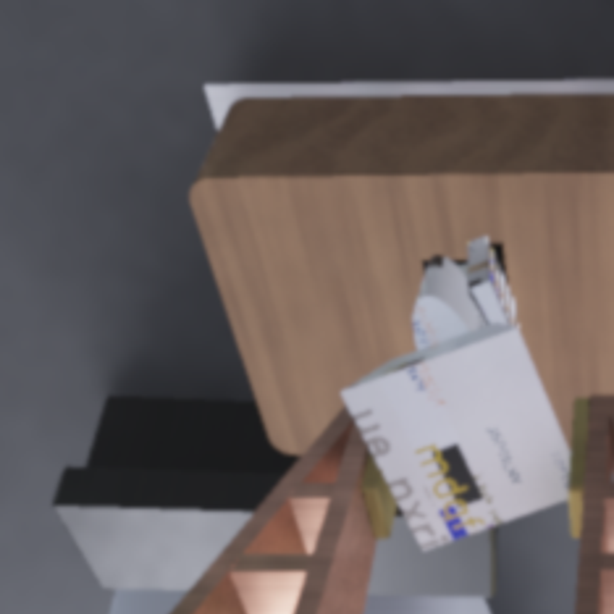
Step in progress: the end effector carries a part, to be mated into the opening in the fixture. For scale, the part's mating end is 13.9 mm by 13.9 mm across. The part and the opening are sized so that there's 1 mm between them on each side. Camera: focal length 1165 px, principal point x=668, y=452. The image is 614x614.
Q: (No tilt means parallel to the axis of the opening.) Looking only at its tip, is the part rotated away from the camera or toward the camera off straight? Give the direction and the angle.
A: Away from the camera, 18.0°
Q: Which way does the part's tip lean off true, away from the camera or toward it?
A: Away
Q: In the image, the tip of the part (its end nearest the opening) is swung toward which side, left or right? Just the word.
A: left
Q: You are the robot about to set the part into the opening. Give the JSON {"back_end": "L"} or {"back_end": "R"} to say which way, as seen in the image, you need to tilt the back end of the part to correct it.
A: {"back_end": "L"}
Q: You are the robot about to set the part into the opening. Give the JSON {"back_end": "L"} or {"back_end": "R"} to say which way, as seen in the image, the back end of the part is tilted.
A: {"back_end": "R"}
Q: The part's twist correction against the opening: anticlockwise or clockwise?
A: The twist correction is clockwise.
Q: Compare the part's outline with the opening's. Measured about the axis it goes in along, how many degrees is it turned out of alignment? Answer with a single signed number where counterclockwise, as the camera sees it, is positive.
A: +16.3 degrees
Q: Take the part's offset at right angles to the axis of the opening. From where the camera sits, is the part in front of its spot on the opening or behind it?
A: in front
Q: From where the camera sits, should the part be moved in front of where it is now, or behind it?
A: behind
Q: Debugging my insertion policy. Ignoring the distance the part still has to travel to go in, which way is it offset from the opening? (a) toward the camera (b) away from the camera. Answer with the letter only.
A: a
